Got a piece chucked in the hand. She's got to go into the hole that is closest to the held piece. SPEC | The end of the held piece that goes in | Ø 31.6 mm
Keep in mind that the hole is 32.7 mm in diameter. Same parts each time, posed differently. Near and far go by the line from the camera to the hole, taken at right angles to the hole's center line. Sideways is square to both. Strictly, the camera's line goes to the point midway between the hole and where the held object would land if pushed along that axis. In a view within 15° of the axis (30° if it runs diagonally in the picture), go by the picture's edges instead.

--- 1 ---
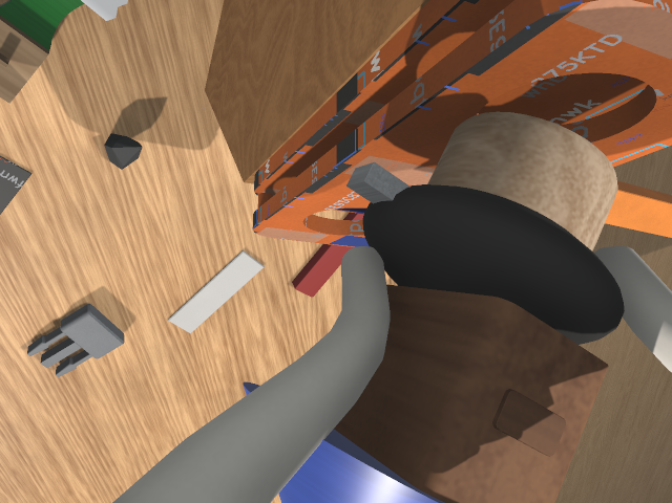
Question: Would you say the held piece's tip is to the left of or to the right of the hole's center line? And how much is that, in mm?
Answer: 5.5 mm left
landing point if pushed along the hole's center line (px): [529, 117]
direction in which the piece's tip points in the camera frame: [0.45, -0.87, 0.19]
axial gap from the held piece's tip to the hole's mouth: 8.8 mm

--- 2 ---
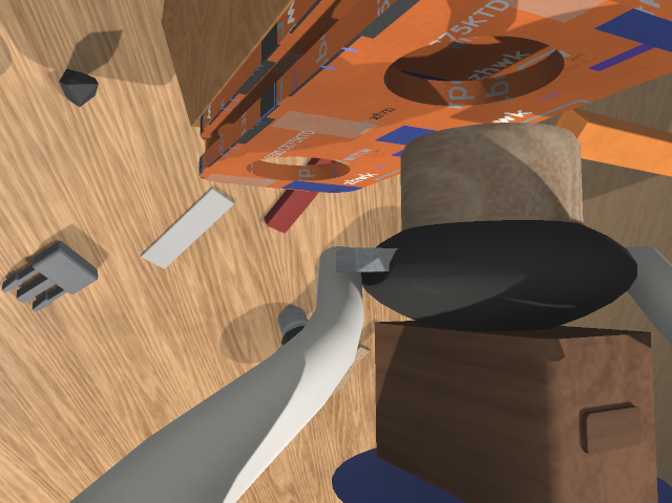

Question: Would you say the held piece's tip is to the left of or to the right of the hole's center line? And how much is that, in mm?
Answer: 2.5 mm right

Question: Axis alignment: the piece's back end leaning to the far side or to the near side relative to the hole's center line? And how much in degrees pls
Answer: 2 degrees to the far side
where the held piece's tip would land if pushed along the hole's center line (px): [485, 73]
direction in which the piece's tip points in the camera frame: [-0.01, -1.00, 0.06]
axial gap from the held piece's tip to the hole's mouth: 13.6 mm

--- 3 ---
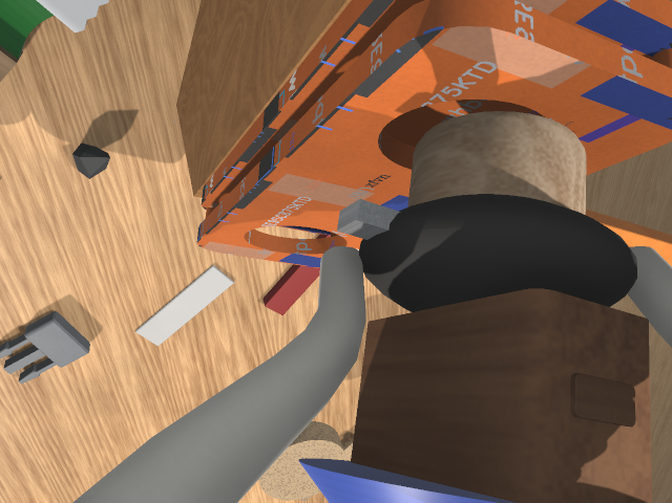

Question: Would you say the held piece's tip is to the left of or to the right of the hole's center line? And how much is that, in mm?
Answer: 6.3 mm right

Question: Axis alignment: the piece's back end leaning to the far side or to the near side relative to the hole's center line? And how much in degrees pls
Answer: 3 degrees to the near side
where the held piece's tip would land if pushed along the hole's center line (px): [496, 145]
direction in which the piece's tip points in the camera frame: [0.14, -0.95, 0.29]
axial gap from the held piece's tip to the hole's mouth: 1.6 mm
